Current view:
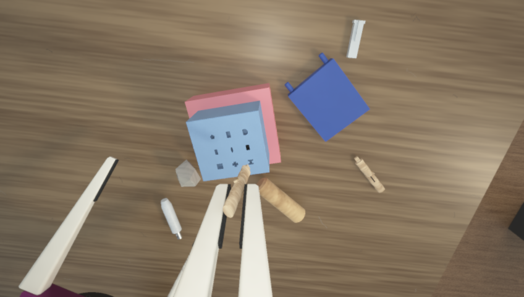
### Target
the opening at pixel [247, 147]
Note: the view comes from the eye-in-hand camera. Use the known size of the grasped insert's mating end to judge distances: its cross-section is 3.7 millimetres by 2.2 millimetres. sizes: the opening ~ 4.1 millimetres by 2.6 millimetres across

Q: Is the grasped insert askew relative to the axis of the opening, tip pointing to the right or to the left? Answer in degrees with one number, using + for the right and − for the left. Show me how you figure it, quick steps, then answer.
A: Tip at (247, 166)
30 mm back along its center line: (236, 192)
If it were straight, that would be at (243, 191)
The difference has a component of 6.3 px to the left
At about 1.85 px/mm, that's 6.3 / 1.85 = 3.4 mm
Its rear end leans asin(3.4 / 30) = 7° that way, so its tip points to the right
Answer: 7
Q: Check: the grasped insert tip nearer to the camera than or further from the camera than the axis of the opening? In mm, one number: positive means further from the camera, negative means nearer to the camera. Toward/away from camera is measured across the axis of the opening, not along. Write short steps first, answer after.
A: Tip at (247, 166), opening at (247, 147)
Gap along the axis ≈ 19.8 mm
Pushed straight in, it lands at (249, 154)
Its miss has a component of 6.5 px further from the camera
Scale that way ≈ 1.27 px/mm
Offset = 6.5 / 1.27 = 5.1 mm
Answer: 5.1
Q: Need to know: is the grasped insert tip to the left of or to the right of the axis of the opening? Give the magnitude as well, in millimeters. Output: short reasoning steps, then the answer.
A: Tip at (247, 166), opening at (247, 147)
Gap along the axis ≈ 19.8 mm
Pushed straight in, it lands at (249, 154)
Its miss has a component of 3.5 px to the right
Scale that way ≈ 1.39 px/mm
Offset = 3.5 / 1.39 = 2.5 mm
Answer: right, 2.5 mm
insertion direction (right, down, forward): [0.03, -0.38, 0.92]
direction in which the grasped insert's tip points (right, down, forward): [0.15, -0.39, 0.91]
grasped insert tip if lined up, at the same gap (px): (245, 159)
